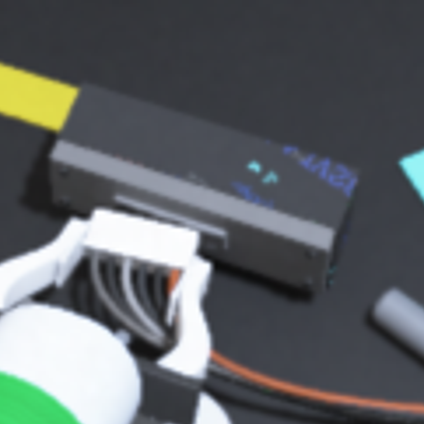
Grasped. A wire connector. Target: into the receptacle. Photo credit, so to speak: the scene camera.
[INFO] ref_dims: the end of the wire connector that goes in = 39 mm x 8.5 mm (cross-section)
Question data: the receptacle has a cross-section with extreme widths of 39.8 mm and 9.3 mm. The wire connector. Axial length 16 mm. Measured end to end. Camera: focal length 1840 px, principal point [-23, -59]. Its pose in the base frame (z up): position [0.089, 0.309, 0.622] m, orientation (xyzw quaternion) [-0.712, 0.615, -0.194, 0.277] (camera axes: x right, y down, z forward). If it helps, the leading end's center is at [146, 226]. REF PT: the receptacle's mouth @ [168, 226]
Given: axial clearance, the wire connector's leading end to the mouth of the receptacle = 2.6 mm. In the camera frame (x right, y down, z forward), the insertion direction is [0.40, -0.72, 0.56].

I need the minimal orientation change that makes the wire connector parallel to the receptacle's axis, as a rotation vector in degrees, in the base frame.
[0, 0, -6]
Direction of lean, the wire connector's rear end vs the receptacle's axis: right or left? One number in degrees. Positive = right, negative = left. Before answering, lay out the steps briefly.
Leading end at [146, 226]
10 mm back along its center line: [139, 249]
If it were straight, that would be at [137, 248]
The difference has a component of 2.7 px right
At about 2.75 px/mm, that's 2.7 / 2.75 = 1.0 mm
Its rear end leans asin(1.0 / 10) = 6° that way, so its leading end points left
Answer: 6
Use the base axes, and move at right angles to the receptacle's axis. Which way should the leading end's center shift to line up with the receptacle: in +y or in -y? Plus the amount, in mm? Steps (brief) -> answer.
Move right ≈ 7.4 mm, along [-0.24, -0.95, -0.19]
Move away from the camera ≈ -1.7 mm, along [0.05, 0.18, -0.98]
y: 7.4 × -0.95 + -1.7 × 0.18 = -7.3 mm
Answer: 7.3 mm -y
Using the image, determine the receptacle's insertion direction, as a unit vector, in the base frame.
[0.97, -0.24, 0.00]
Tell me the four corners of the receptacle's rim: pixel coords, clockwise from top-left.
[117, 203], [220, 237], [219, 250], [118, 216]
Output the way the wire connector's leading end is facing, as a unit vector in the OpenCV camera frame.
[0.31, -0.75, 0.59]
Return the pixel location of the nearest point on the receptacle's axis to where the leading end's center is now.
[166, 232]
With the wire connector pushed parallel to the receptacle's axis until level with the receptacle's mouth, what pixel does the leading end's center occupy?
[149, 220]
